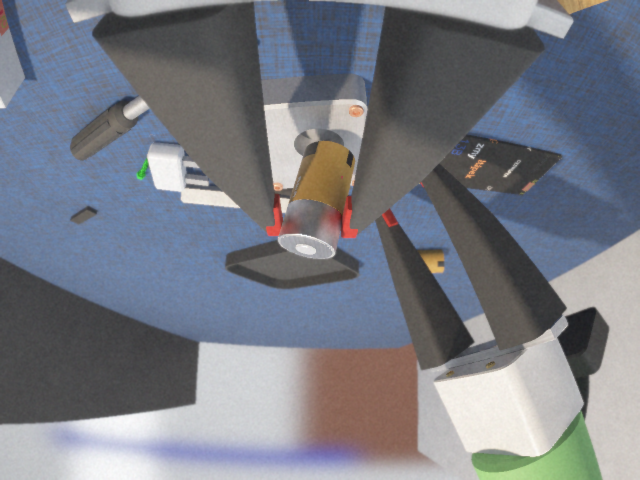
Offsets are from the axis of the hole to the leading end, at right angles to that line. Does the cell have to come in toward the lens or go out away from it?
out
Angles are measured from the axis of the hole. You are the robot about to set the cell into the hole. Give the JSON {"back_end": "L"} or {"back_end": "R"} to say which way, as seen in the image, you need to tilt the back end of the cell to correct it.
{"back_end": "R"}
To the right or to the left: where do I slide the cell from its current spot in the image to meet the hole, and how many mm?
To the left, 5.7 mm
